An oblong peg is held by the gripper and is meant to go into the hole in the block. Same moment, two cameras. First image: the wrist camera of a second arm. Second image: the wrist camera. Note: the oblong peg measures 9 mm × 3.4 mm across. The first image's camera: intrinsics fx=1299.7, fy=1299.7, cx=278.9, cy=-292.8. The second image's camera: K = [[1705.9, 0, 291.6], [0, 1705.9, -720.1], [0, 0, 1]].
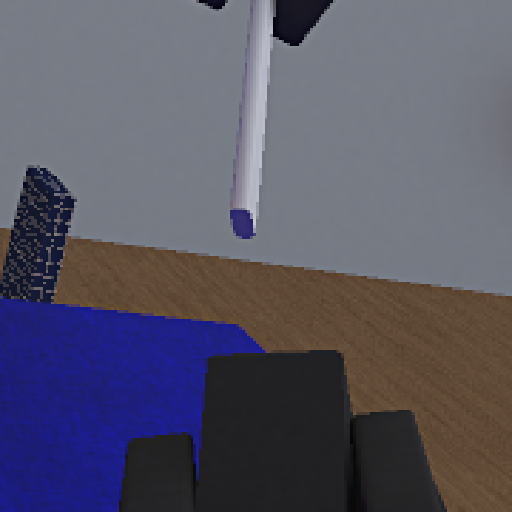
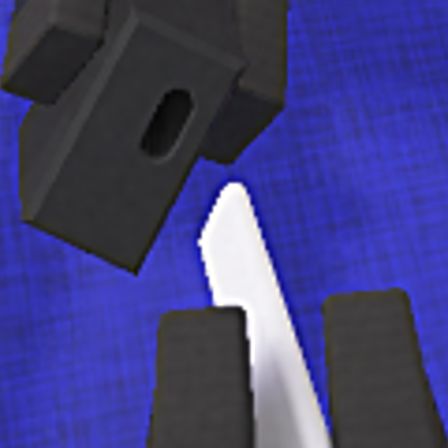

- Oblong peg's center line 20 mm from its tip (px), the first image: (253, 113)
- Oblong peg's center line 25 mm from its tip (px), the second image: (250, 310)
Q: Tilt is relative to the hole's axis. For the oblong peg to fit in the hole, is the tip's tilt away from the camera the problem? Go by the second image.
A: Yes
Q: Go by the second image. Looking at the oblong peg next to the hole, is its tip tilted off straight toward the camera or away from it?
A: Its tip is tilted off away from the camera.
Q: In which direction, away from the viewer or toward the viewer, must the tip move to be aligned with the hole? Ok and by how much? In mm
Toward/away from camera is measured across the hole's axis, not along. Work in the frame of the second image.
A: 1.4 mm toward
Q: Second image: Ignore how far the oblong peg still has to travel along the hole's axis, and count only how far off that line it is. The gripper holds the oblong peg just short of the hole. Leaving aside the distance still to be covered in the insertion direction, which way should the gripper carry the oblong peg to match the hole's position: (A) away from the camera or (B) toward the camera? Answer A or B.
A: B
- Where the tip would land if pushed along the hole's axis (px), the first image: (233, 387)
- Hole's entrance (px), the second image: (168, 125)
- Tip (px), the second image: (223, 219)
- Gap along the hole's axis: 26.0 mm
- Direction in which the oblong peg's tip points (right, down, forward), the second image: [-0.16, 0.13, 0.98]
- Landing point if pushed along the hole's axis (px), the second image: (200, 125)
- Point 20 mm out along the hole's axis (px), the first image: (269, 264)
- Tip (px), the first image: (242, 223)
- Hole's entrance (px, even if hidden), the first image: (265, 393)
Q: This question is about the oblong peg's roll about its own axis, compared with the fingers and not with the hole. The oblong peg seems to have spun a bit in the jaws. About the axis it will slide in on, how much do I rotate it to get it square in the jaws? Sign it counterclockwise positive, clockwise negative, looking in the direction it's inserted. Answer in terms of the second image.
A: 32°
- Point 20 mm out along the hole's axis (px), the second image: (182, 195)
